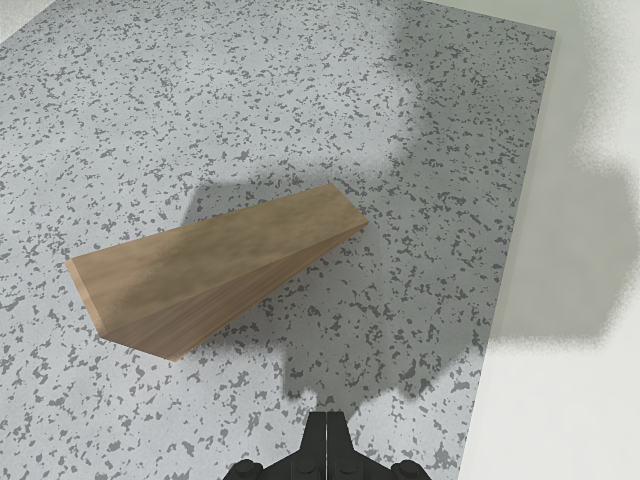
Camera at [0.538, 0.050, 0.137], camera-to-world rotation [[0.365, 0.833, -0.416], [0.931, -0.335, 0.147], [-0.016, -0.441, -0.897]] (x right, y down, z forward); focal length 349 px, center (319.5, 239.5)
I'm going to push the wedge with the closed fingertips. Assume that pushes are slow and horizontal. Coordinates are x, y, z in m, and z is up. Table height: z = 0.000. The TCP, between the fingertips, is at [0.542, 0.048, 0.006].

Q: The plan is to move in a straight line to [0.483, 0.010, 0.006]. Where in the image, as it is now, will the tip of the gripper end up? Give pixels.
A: [178, 305]

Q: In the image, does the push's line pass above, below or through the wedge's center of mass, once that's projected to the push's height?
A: Below it

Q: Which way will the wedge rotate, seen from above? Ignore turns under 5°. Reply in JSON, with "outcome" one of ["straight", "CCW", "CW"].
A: {"outcome": "CW"}
